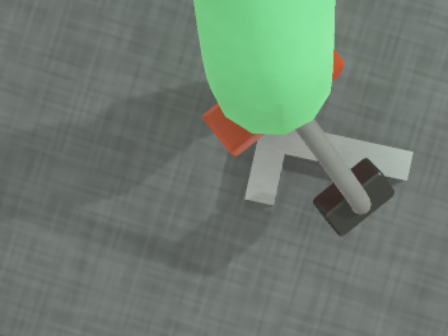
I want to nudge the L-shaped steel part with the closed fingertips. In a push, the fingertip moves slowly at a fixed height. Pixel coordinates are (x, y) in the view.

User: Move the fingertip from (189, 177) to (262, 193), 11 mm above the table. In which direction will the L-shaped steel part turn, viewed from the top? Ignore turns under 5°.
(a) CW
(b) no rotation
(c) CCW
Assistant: c
